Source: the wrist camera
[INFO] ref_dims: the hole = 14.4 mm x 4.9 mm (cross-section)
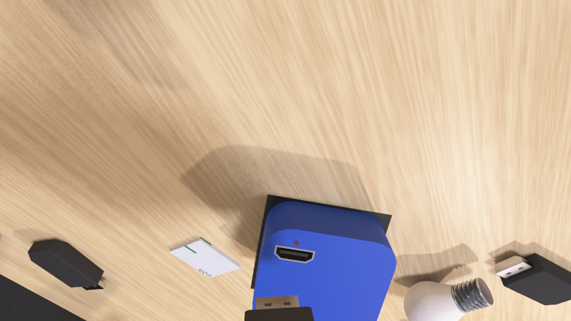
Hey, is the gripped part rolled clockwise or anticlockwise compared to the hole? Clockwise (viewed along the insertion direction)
anticlockwise
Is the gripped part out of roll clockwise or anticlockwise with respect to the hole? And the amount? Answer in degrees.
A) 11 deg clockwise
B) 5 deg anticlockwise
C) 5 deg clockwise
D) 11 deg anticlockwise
D
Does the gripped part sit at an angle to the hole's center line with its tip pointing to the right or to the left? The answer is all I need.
left
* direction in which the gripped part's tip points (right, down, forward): [-0.08, -0.28, 0.96]
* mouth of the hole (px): (294, 254)
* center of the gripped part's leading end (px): (276, 301)
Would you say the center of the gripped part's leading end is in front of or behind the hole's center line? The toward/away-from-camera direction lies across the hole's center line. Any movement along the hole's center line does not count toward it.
behind
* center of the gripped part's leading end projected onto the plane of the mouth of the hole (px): (278, 261)
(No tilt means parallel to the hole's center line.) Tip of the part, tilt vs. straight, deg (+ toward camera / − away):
-5°
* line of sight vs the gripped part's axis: 38 deg
